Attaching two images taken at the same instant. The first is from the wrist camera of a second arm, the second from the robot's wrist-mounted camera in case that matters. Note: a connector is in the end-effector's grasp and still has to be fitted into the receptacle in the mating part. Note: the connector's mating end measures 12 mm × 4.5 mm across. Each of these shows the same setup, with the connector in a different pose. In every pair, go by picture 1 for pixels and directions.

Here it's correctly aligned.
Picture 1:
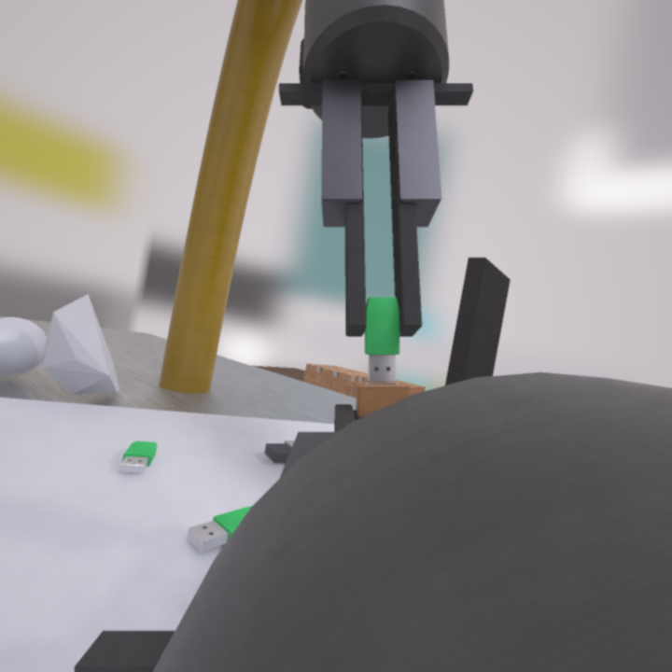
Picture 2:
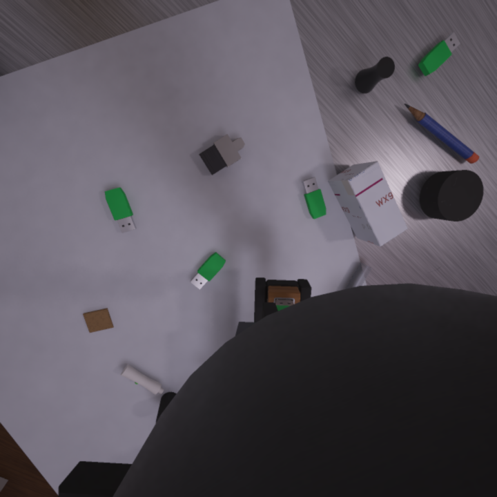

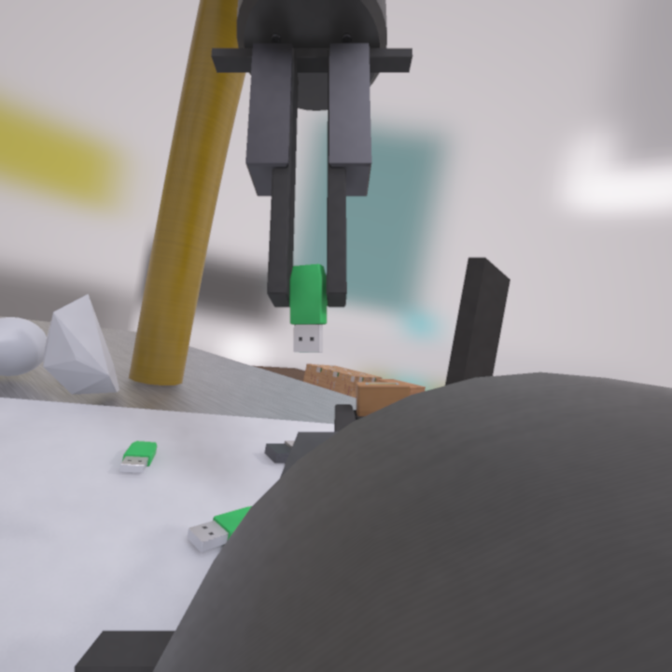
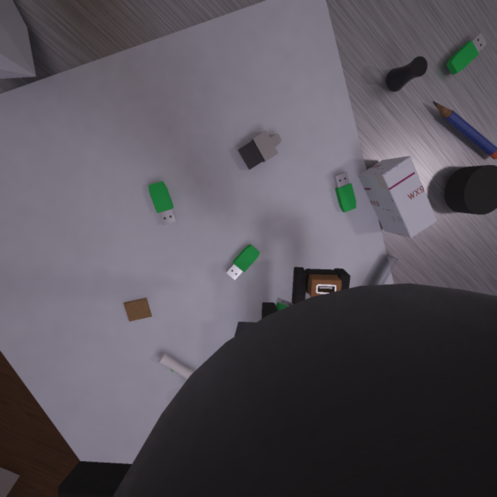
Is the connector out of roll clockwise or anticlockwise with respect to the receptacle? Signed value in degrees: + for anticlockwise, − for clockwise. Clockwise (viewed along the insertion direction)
-21
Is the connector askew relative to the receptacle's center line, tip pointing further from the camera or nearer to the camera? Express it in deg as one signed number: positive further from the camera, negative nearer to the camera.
0
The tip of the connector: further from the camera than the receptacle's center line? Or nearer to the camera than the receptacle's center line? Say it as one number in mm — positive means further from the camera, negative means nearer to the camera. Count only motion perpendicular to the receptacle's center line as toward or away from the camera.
-7.2
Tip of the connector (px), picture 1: [308, 352]
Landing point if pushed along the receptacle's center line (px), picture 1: [308, 385]
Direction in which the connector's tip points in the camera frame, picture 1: [0.00, 1.00, -0.02]

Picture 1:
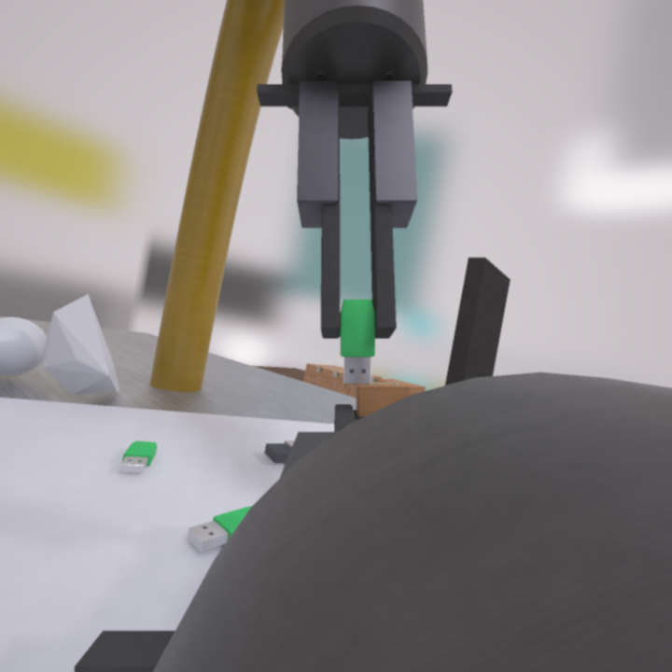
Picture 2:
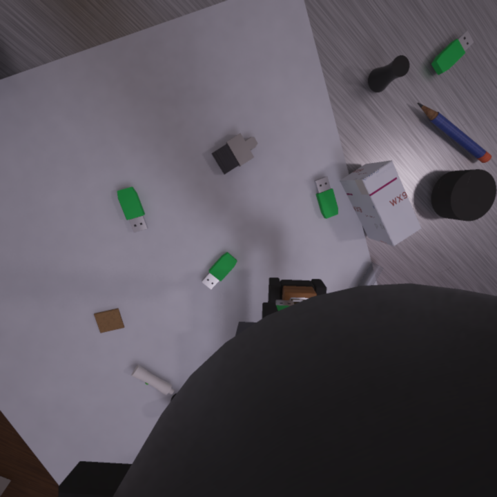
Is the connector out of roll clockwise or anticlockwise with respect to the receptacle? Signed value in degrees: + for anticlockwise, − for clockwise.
0
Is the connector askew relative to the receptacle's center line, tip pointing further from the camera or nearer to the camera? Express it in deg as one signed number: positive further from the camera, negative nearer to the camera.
0
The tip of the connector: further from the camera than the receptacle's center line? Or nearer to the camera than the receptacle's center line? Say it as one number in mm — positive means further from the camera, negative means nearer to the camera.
-1.7
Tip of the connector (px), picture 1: [357, 383]
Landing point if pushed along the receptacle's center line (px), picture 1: [357, 383]
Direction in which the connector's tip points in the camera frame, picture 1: [0.00, 1.00, -0.02]

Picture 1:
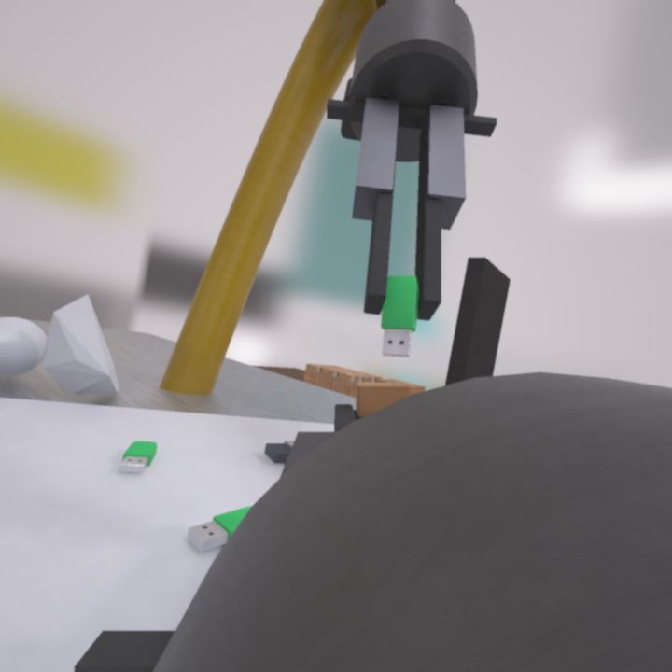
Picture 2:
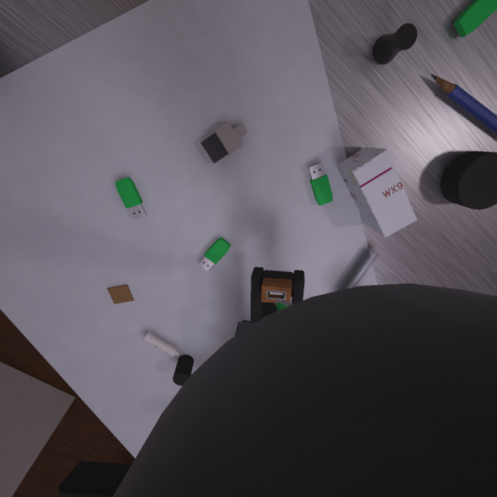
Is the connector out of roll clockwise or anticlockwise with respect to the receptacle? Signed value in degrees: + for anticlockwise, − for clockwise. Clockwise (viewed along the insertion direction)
-22
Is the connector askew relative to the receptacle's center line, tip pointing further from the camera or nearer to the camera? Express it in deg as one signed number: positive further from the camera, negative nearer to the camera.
-11
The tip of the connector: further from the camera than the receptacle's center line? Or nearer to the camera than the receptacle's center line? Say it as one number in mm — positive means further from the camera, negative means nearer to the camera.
2.6
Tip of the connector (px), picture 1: [395, 355]
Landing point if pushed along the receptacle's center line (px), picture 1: [395, 383]
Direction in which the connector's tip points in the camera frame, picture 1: [-0.12, 0.98, -0.18]

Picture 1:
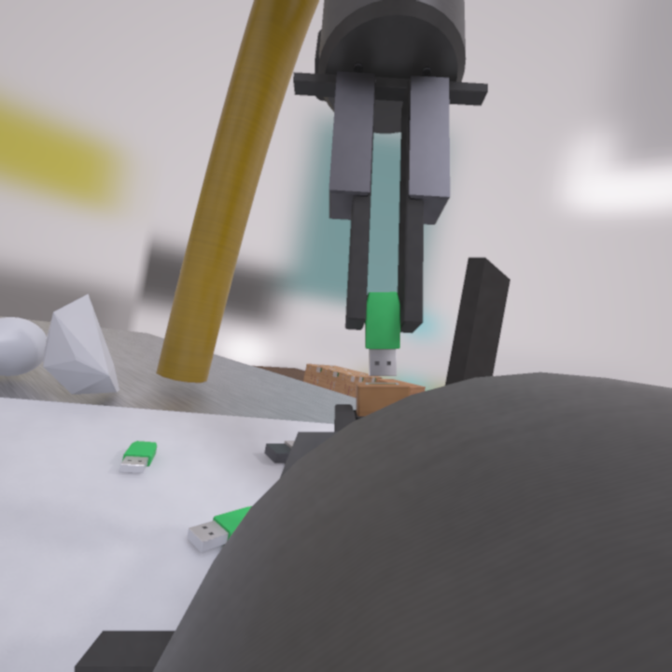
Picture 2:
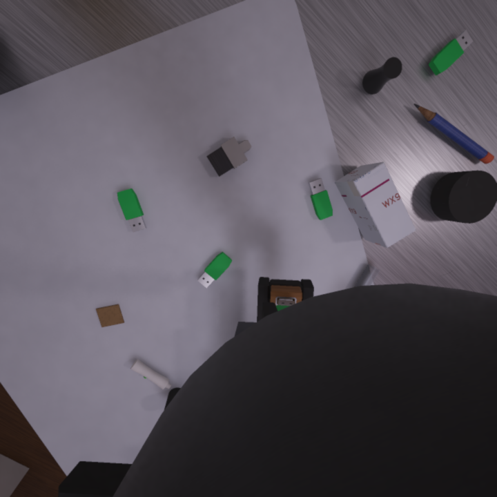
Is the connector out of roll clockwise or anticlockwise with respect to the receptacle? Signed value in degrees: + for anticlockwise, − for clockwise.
0
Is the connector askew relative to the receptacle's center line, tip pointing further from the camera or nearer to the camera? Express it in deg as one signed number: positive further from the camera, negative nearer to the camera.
0
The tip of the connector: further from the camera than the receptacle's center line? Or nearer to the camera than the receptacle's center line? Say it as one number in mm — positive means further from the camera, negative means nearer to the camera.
0.2
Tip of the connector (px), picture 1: [382, 375]
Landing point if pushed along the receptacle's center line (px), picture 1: [382, 383]
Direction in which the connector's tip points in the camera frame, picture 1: [0.00, 1.00, -0.02]

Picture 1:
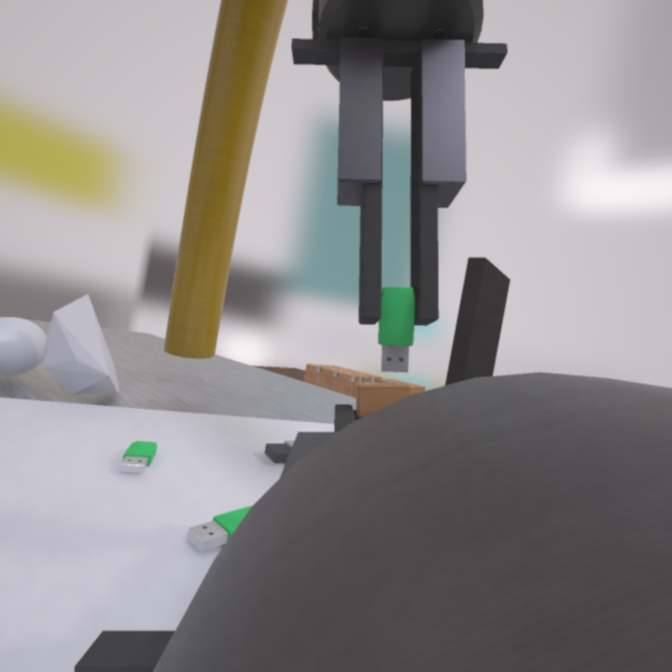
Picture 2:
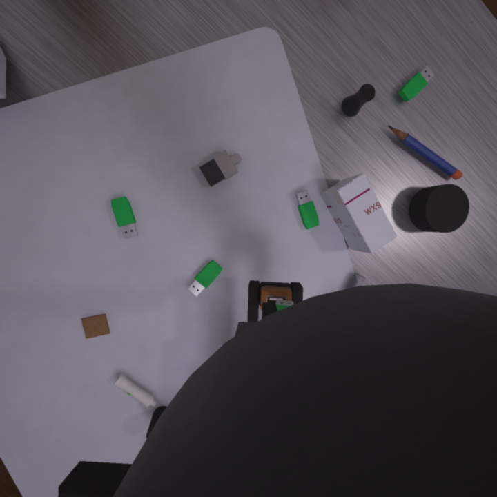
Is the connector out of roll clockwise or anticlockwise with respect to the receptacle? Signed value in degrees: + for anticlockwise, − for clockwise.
-5
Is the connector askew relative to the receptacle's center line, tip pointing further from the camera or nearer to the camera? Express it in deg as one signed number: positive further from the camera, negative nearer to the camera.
7
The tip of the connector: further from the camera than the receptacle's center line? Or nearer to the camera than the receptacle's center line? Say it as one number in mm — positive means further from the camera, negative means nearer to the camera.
0.9
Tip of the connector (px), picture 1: [394, 371]
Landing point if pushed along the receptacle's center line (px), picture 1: [394, 383]
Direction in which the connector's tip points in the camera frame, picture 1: [-0.02, 0.99, 0.11]
